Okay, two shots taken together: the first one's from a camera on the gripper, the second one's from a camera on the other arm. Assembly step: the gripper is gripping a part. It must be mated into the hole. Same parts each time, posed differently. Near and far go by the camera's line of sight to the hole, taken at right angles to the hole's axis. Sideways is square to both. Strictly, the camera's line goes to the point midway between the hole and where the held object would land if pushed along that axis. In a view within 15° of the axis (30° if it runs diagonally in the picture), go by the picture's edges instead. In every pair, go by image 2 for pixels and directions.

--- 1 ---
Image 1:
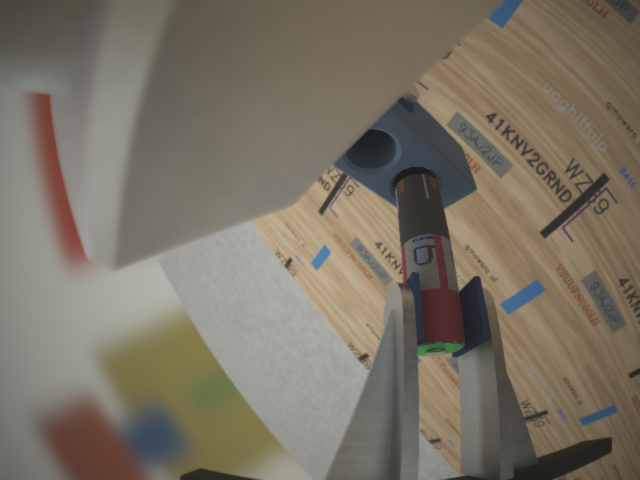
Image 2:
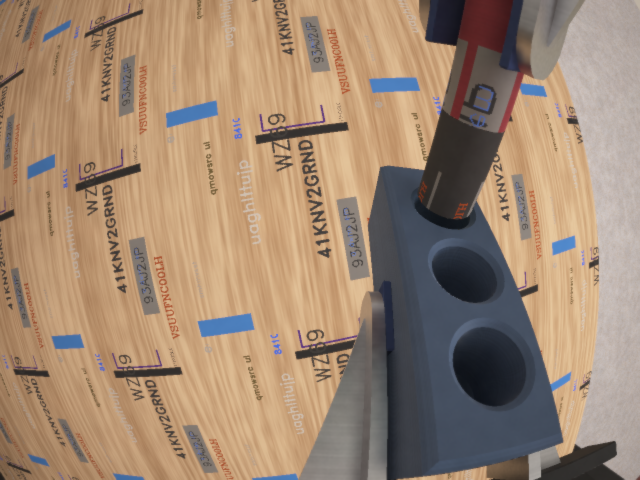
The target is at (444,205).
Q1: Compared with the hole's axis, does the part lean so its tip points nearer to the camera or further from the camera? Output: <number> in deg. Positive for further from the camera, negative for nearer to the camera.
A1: 0

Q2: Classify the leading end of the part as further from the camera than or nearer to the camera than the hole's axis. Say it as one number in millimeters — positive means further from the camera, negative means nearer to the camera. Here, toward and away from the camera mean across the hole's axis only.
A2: 0
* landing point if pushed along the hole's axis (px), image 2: (442,205)

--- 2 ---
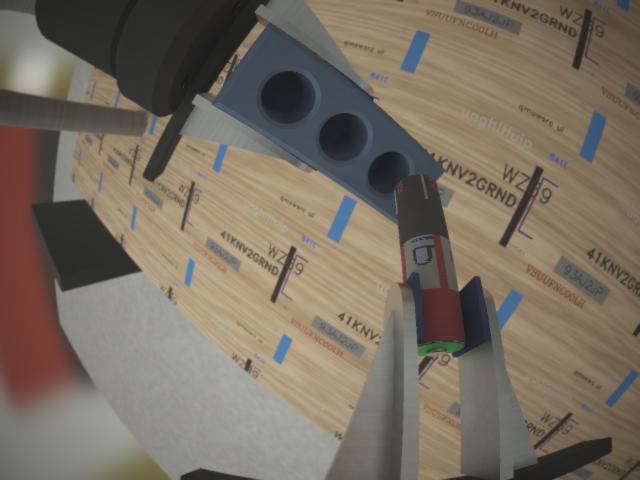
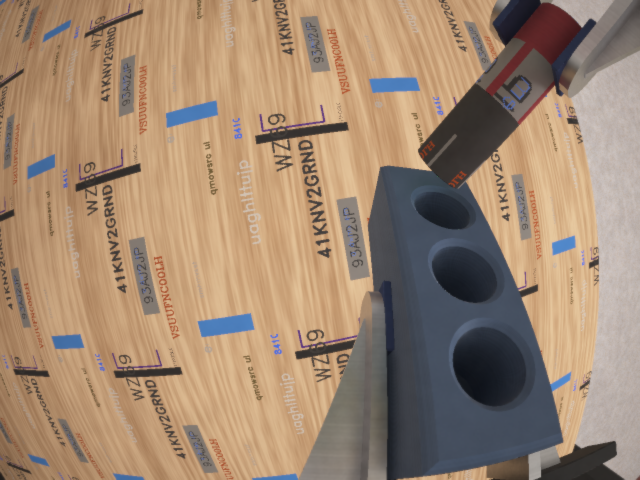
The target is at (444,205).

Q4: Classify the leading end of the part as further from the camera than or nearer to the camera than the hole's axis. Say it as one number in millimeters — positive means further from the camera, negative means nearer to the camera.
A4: +7
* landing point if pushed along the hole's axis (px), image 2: (432,188)

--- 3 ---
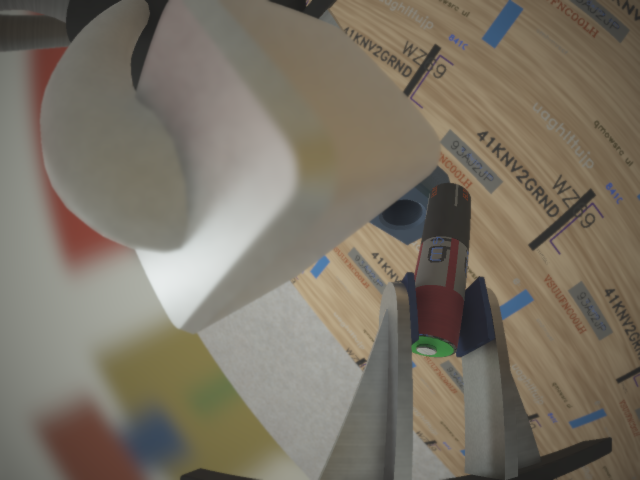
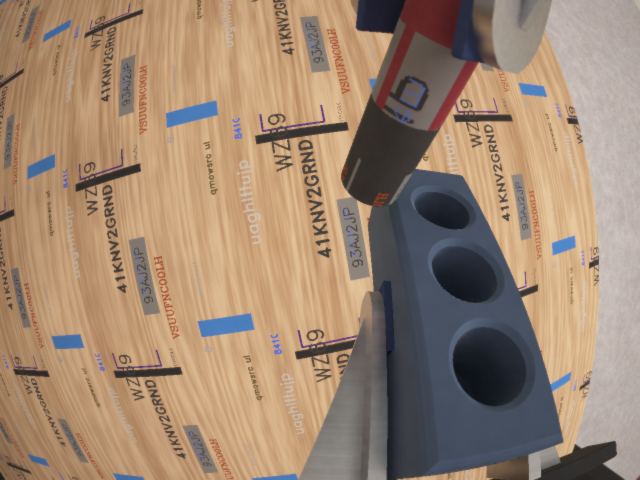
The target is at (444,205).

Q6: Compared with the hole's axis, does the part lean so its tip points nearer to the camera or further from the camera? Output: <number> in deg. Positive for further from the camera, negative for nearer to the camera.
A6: +11
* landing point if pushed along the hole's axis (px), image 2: (368,194)

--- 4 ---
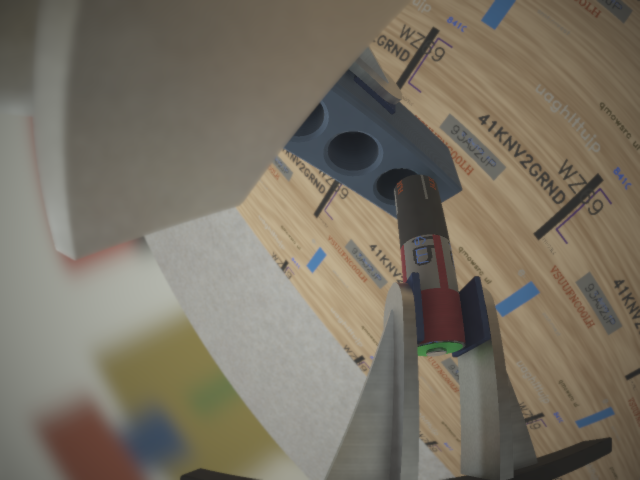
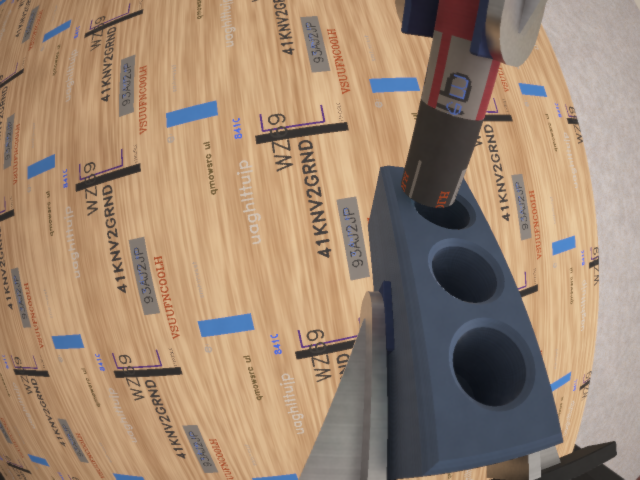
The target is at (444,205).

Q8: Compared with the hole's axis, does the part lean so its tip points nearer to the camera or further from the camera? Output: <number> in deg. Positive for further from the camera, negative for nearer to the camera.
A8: 0

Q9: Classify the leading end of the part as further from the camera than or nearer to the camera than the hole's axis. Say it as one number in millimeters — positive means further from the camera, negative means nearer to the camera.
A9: +1
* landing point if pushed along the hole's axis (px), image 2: (426,196)
